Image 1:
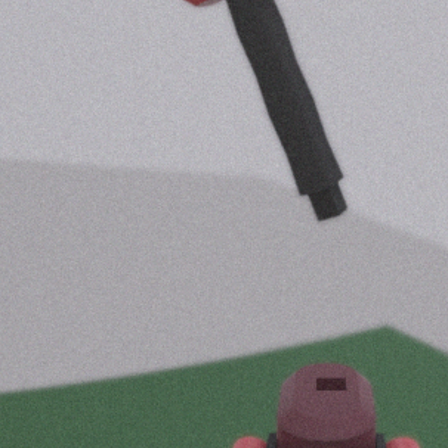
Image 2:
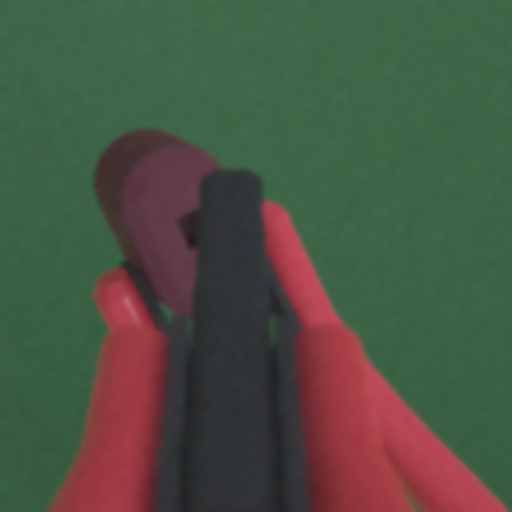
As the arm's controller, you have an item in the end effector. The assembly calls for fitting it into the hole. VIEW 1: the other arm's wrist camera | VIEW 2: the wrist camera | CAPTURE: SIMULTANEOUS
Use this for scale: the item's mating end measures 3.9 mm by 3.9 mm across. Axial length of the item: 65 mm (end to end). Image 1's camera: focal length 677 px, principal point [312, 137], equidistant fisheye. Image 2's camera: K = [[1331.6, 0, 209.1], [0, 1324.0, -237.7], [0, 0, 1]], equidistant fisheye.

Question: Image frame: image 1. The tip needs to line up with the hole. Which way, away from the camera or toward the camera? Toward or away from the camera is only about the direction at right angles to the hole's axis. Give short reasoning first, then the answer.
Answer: Image 1: tip at [333, 215], hole at [331, 384]
Image 2: tip at [231, 186], hole at [198, 226]
Let g be the gap along the axis, d the offset away from image 1's camera, and s the offset to the right in image 1
s ≈ 0.2 mm
In image 1 it looks 26.3 mm out along the axis: 0.91 g + 0.41 d = 26.3
In image 2 it looks 0.3 mm out along the axis: 0.37 g - 0.81 d + 0.45 s = 0.3
Solving: g = 24.1 mm, d = 10.7 mm
=> toward
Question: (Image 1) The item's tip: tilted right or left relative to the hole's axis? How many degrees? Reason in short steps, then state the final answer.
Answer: Tip at [333, 215]
30 mm back along its center line: [263, 36]
If it were straight, that would be at [333, 23]
The difference has a component of 69.5 px left
At about 6.47 px/mm, that's 69.5 / 6.47 = 10.7 mm
Its rear end leans asin(10.7 / 30) = 21° that way, so its tip points right
=> 21° right
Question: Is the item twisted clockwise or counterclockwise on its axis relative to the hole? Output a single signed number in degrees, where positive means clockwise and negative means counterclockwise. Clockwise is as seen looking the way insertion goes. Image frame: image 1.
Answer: +23
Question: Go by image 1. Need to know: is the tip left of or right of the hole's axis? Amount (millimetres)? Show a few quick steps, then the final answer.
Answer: Tip at [333, 215], hole at [331, 384]
Gap along the axis ≈ 24.0 mm
Pushed straight in, it lands at [332, 357]
Its miss has a component of 1.5 px right
Scale that way ≈ 6.39 px/mm
Offset = 1.5 / 6.39 = 0.2 mm
=> 0.2 mm right
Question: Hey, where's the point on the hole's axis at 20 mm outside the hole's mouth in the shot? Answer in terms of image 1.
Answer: [331, 256]
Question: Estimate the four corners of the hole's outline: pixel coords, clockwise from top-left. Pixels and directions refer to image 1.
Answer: [316, 378], [345, 378], [346, 390], [315, 390]
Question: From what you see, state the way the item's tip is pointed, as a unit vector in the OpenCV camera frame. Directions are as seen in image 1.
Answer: [0.36, 0.93, 0.06]
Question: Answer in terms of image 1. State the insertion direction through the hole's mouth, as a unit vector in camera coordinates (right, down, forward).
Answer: [0.00, 1.00, 0.06]
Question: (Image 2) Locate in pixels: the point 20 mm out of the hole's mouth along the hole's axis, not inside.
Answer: [255, 264]
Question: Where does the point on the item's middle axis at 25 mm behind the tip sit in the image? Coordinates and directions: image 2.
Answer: [231, 284]
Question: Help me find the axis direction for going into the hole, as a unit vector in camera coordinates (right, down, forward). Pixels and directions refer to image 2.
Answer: [-0.31, 0.12, 0.94]
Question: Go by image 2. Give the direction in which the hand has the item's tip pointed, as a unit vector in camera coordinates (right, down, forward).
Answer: [0.01, -0.03, 1.00]
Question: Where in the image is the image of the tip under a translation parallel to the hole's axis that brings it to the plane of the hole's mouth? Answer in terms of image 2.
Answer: [166, 150]
